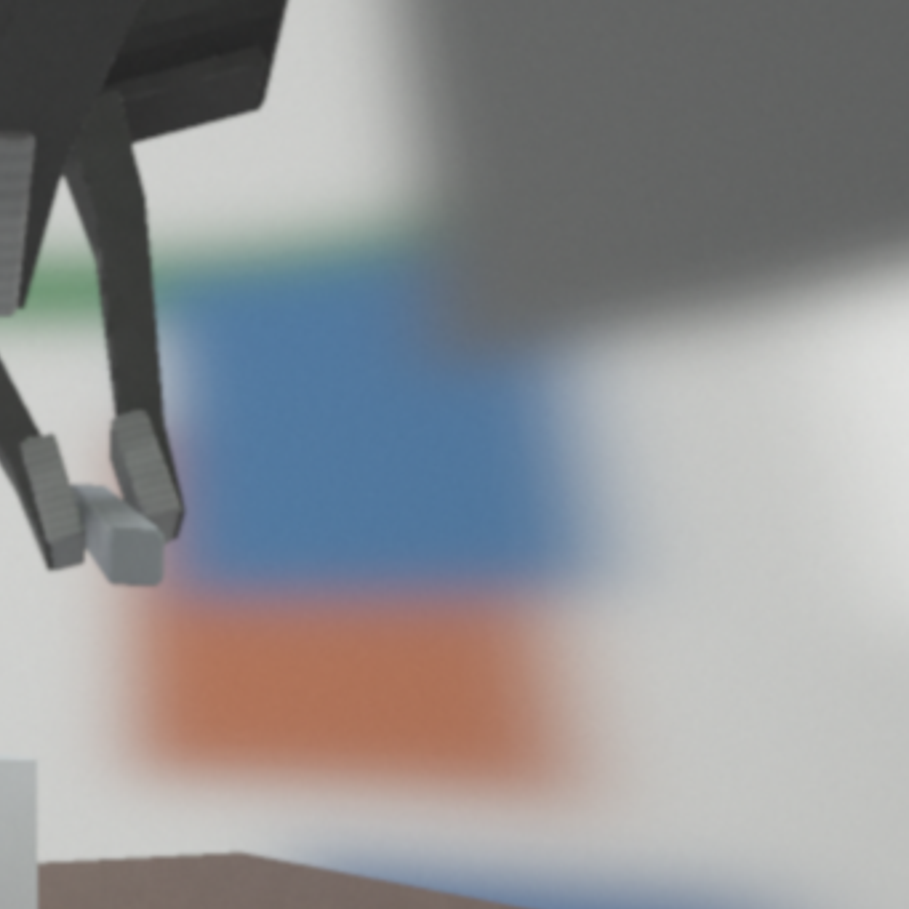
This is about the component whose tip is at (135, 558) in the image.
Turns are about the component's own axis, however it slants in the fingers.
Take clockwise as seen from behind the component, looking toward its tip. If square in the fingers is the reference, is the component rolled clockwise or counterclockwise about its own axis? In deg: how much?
Counterclockwise, 16°
